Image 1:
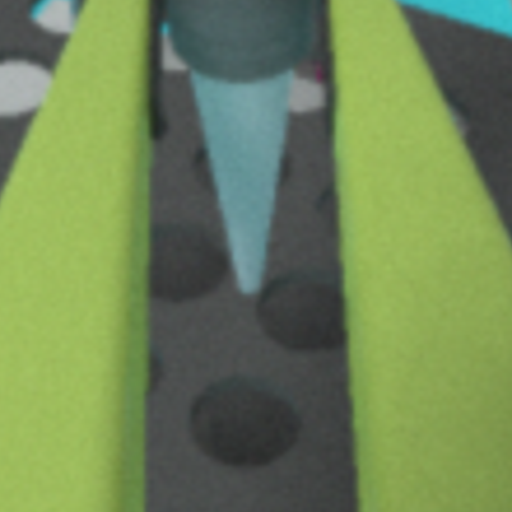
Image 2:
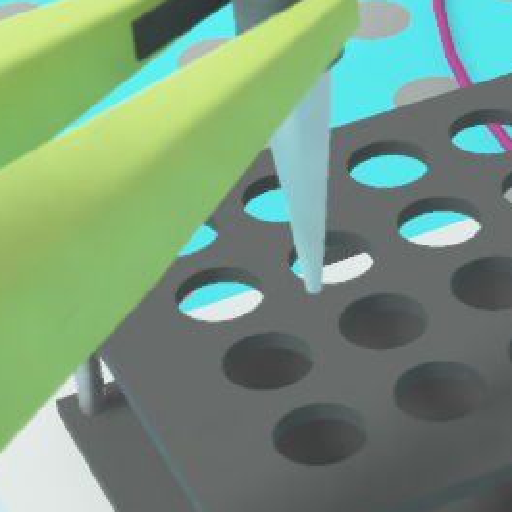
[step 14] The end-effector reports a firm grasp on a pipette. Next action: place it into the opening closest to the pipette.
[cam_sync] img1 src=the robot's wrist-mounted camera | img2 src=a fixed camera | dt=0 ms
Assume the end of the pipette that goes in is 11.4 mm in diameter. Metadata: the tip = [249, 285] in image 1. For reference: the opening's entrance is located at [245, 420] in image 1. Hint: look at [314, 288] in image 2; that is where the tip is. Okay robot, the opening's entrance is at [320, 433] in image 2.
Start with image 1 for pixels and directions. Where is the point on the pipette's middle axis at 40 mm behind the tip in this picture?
[241, 36]
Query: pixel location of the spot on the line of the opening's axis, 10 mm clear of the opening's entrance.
[243, 376]
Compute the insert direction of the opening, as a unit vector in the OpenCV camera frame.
[-0.03, 0.78, 0.63]
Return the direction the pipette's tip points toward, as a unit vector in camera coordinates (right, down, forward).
[-0.03, 0.78, 0.63]
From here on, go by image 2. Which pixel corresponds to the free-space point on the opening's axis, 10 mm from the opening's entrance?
[315, 382]
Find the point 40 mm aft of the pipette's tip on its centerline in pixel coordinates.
[291, 54]
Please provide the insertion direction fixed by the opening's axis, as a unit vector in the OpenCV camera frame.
[0.05, 0.84, 0.55]
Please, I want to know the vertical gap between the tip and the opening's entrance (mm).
28 mm
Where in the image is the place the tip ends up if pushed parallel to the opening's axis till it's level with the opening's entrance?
[328, 435]
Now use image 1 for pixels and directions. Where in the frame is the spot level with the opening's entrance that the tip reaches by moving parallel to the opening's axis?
[254, 417]
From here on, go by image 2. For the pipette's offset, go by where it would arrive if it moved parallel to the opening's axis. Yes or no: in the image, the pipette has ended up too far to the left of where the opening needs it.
No
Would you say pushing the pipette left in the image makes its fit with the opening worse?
No
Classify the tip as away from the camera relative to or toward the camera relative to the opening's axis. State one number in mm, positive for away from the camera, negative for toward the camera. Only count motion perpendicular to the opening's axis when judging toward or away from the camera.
-1
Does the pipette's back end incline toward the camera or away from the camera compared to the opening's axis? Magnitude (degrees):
0 degrees
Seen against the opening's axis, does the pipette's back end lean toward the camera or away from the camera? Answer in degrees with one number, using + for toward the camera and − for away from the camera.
0
